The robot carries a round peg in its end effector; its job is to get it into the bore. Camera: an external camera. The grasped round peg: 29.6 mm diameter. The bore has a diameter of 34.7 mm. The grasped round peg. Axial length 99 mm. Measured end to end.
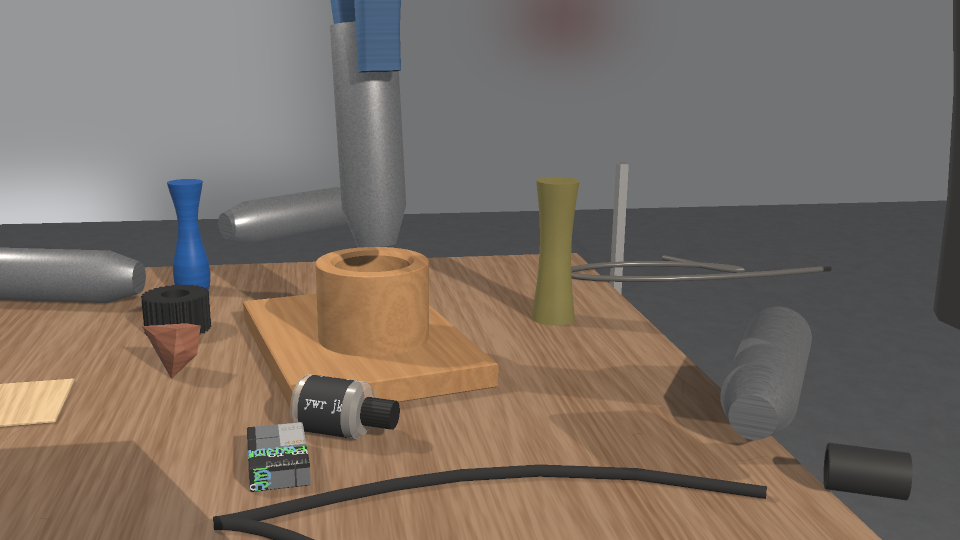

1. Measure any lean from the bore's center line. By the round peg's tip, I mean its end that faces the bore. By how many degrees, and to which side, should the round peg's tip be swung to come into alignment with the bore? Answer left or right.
2 degrees, left

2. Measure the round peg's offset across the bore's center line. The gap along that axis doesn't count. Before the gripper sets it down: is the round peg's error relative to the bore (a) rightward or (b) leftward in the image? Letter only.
a

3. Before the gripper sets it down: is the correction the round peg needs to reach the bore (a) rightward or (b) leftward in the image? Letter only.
b

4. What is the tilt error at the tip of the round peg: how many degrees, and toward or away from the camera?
7° toward the camera

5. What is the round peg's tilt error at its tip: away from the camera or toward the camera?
The tip is off by 7° toward the camera.
